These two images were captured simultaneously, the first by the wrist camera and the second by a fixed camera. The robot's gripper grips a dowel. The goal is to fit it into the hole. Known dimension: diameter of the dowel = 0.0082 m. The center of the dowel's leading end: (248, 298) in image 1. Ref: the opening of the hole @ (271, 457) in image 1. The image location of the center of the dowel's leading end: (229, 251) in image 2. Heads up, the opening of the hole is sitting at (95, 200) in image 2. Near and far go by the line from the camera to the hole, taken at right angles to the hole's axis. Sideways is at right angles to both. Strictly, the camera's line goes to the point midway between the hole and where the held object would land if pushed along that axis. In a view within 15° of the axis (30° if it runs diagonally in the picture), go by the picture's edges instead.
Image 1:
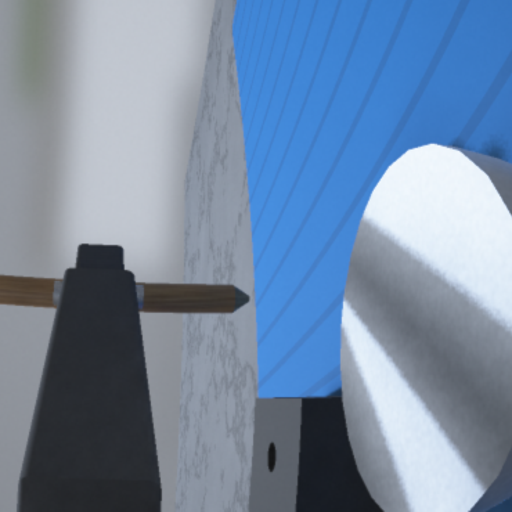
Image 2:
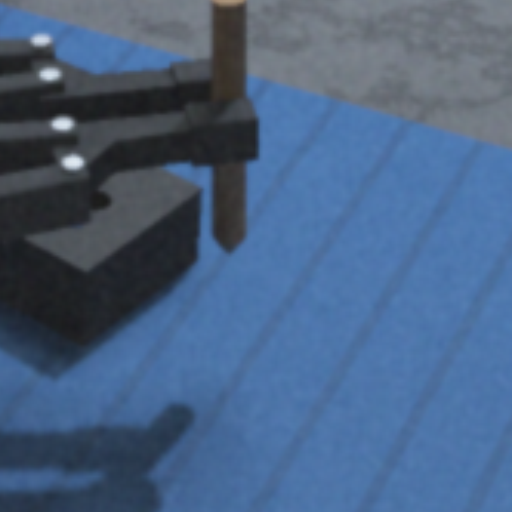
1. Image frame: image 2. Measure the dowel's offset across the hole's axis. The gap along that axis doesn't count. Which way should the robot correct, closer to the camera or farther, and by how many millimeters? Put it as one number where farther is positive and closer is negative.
+30 mm

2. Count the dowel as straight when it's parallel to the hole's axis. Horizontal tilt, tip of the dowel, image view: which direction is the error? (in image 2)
Right
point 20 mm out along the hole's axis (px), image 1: (199, 457)
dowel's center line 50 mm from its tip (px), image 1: (67, 294)
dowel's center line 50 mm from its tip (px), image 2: (228, 78)
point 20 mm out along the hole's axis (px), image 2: (97, 135)
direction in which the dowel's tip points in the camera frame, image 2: [0.06, 0.87, 0.50]
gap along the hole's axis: 9 mm
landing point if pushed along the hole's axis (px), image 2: (226, 282)
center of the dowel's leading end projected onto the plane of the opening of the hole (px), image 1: (280, 299)

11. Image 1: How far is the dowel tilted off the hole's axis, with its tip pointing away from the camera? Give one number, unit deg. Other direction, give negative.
3

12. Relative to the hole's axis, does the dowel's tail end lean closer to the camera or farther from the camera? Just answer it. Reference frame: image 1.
closer
